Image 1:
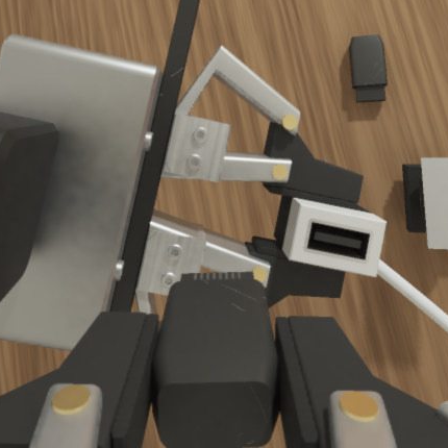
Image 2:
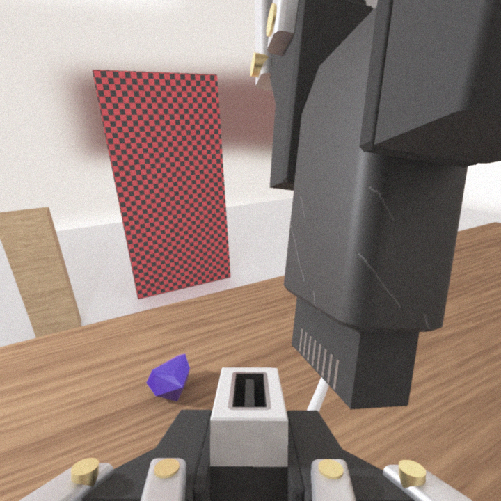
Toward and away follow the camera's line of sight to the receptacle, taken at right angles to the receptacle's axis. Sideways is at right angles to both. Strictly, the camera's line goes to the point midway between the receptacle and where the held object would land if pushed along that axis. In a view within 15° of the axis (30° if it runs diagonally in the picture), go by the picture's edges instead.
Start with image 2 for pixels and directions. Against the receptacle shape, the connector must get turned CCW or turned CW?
CW
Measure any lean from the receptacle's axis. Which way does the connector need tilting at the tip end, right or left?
Right
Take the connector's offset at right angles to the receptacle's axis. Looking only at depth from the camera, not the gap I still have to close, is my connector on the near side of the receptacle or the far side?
It's on the near side.
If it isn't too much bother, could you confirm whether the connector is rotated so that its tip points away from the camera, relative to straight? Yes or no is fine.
Yes
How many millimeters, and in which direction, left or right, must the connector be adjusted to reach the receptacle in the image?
15.5 mm, left
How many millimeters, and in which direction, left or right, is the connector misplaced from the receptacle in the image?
15.5 mm, right
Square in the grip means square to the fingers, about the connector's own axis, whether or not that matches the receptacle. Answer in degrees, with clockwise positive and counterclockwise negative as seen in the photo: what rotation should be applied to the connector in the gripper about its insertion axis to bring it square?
+3°
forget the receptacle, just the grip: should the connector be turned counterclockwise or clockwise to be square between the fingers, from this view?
clockwise
